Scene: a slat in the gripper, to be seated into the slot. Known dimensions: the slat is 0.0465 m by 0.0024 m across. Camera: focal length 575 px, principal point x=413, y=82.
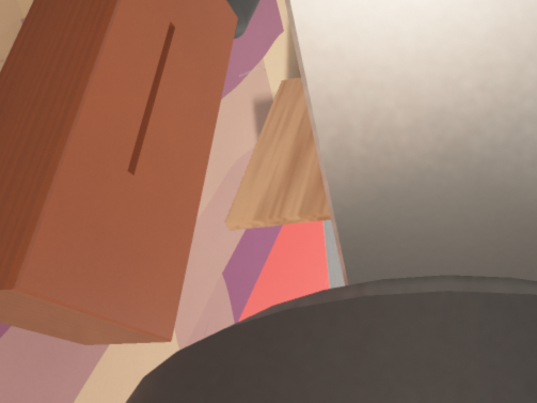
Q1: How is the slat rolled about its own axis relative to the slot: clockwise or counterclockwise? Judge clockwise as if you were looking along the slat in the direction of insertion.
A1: Clockwise

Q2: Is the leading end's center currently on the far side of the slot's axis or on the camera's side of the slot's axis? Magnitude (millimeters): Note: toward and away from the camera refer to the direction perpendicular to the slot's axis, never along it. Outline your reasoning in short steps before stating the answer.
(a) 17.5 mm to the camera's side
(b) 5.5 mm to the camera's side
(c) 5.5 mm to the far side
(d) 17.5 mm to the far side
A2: Leading end at x=258, y=145, slot at x=153, y=92
Gap along the axis ≈ 35.4 mm
Pushed straight in, it lands at x=116, y=157
Its miss has a component of 42.1 px towards the camera
Scale that way ≈ 2.4 px/mm
Offset = 42.1 / 2.4 = 17.5 mm
So: a

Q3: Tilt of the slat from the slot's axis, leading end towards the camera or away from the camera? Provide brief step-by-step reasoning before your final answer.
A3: If it were straight, the slat would be seen about 67° from end-on
It's seen about 64° from end-on
Its back end leans 67 - 64 = 3° towards the camera, so its leading end points away from the camera
So: Away

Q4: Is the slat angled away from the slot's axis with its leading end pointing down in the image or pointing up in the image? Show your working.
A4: Leading end at x=258, y=145
10 mm back along its center line: x=299, y=139
If it were straight, that would be at x=300, y=142
The difference has a component of 2.3 px up in the image
At about 4.42 px/mm, that's 2.3 / 4.42 = 0.5 mm
Its back end leans asin(0.5 / 10) = 3° that way, so its leading end points down in the image
So: Down

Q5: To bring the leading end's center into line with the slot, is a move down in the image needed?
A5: No

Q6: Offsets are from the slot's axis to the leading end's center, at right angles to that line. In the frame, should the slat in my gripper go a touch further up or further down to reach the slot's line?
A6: up

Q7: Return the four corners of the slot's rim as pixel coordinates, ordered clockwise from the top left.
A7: x=170, y=21, x=175, y=27, x=133, y=175, x=127, y=170

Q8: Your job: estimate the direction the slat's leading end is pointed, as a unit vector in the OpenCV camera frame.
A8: [-0.97, 0.14, 0.18]

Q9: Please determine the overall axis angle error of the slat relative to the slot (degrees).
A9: 5°

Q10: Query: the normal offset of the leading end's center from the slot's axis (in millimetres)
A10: 23.3 mm
